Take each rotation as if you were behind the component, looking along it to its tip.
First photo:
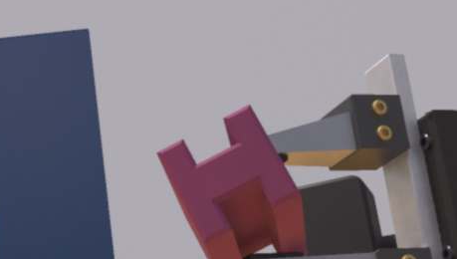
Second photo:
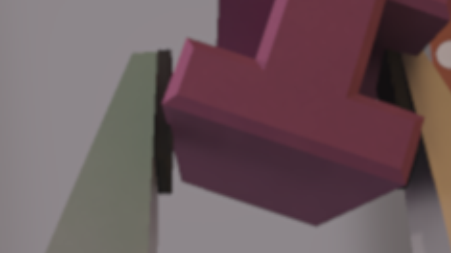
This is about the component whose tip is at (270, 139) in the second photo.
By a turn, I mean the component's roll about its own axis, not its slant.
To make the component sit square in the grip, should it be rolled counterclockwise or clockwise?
counterclockwise
